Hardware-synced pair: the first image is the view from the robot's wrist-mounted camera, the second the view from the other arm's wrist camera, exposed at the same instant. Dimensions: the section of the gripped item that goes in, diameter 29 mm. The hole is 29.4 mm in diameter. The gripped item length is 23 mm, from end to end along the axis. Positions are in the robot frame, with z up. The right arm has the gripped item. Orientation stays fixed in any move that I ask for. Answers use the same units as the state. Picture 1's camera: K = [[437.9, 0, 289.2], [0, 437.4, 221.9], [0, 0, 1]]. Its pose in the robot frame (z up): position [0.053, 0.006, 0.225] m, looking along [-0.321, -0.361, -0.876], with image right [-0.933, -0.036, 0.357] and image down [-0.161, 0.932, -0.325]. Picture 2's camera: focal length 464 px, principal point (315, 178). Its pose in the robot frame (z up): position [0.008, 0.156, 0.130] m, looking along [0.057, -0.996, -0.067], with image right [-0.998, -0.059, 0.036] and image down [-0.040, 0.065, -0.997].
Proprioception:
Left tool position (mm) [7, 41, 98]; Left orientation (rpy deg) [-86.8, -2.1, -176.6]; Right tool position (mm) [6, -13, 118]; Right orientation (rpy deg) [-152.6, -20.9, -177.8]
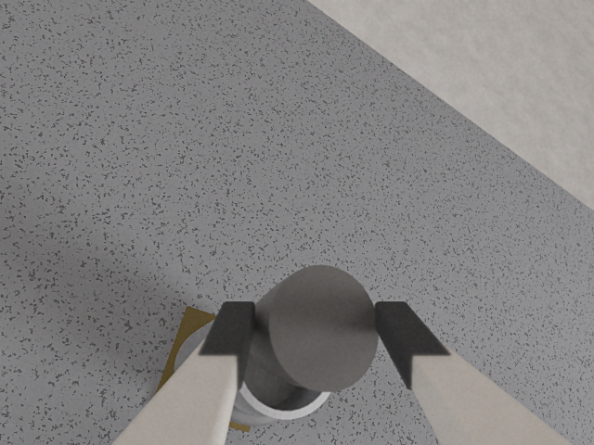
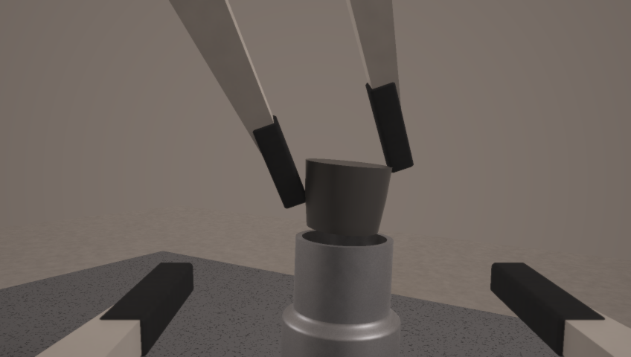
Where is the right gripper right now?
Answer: [6, -13, 118]
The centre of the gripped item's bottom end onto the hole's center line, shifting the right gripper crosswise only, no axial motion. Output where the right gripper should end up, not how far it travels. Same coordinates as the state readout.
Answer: [5, -6, 118]
